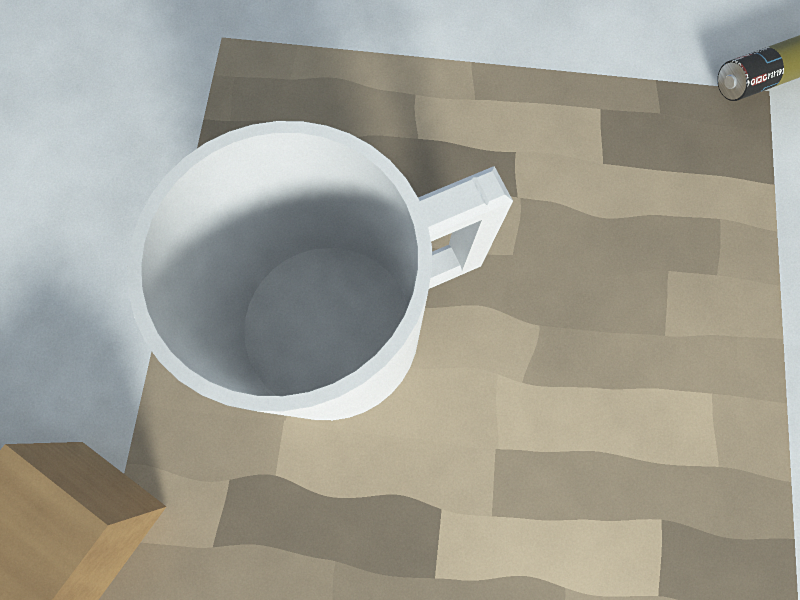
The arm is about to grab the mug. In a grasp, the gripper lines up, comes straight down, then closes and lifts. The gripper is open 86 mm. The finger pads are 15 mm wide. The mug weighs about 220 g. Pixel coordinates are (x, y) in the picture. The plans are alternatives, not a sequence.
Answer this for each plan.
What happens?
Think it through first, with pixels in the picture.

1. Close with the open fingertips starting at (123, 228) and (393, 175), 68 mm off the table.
Way in: clear.
The fingers overlap it by 29 mm from their tips.
They meet a corner or a slope.
That's too steep for friction to hold.
Answer: It slips out as the fingers close.

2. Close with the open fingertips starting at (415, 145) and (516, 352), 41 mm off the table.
Way in: clear.
The fingers overlap it by 44 mm from their tips.
Width at the pads: 11 mm
Once gripped, the pads press on it head-on.
Weight: about 220 g
Center of mass: (330, 298), 52 mm horizontally from the middle of where it's gripped
The pads can hold that.
Answer: It's held firmly, and lifts cleanly.
